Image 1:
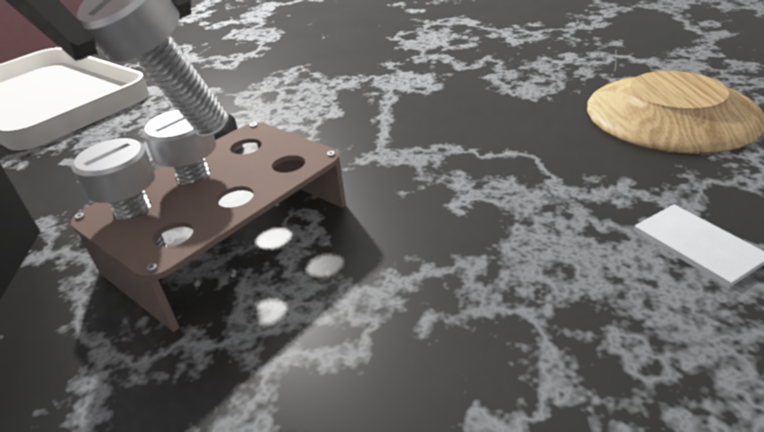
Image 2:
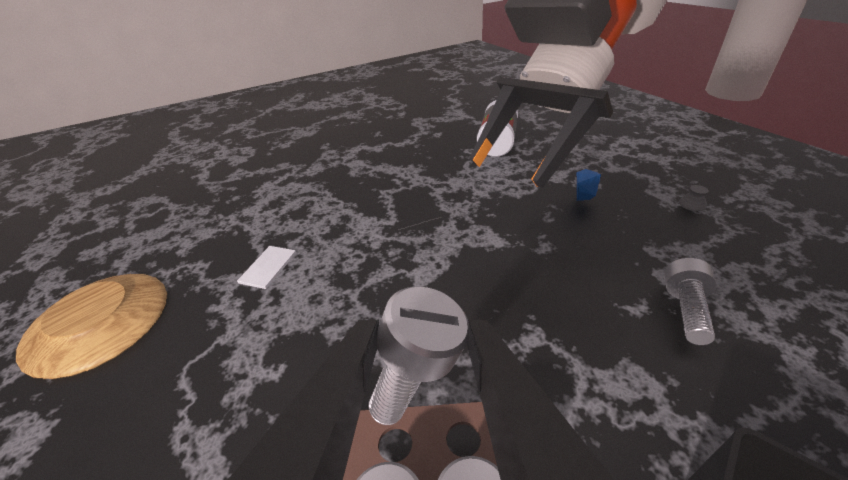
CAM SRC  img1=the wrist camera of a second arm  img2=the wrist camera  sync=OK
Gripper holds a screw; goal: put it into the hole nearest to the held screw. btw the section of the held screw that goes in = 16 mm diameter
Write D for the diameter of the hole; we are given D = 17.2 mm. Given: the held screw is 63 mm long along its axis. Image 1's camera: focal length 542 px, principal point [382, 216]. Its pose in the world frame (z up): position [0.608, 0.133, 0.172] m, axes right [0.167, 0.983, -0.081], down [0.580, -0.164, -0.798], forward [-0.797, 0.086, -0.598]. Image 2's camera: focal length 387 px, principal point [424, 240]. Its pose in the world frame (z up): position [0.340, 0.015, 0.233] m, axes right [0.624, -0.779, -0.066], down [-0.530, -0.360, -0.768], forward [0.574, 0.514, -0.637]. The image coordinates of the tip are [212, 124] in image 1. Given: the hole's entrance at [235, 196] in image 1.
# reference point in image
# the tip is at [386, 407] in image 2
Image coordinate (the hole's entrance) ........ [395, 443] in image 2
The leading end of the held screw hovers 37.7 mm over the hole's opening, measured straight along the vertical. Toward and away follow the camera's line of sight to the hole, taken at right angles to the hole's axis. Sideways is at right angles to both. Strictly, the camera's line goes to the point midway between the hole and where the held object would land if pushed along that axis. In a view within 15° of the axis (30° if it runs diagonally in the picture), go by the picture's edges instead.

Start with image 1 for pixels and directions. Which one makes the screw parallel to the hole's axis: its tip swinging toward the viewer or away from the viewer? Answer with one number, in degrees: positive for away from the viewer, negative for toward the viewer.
-11

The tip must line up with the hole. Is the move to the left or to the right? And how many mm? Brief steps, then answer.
Tip at [212, 124], hole at [235, 196]
Gap along the axis ≈ 37.7 mm
Pushed straight in, it lands at [233, 196]
Its miss has a component of 1.5 px to the left
Scale that way ≈ 2.2 px/mm
Offset = 1.5 / 2.2 = 0.7 mm
Answer: right, 0.7 mm

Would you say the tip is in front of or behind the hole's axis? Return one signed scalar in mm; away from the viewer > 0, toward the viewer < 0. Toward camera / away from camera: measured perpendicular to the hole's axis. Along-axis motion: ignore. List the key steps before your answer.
Image 1: tip at [212, 124], hole at [235, 196]
Image 2: tip at [386, 407], hole at [395, 443]
Let g be the gap along the axis, d the offset away from image 1's camera, and s the offset to the right in image 1
s ≈ -0.7 mm
In image 1 it looks 32.2 mm out along the axis: 0.85 g + 0.53 d = 32.2
In image 2 it looks 14.5 mm out along the axis: 0.4 g - 0.64 d + 0.65 s = 14.5
Solving: g = 37.7 mm, d = 0.2 mm
Answer: 0.2
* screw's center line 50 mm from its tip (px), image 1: [137, 26]
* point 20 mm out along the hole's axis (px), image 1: [224, 159]
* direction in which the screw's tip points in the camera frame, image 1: [0.29, 0.56, 0.77]
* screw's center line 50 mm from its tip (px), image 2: [419, 339]
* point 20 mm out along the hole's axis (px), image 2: [390, 425]
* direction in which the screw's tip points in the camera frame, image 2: [-0.29, 0.75, 0.59]
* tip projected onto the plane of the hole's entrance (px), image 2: [395, 445]
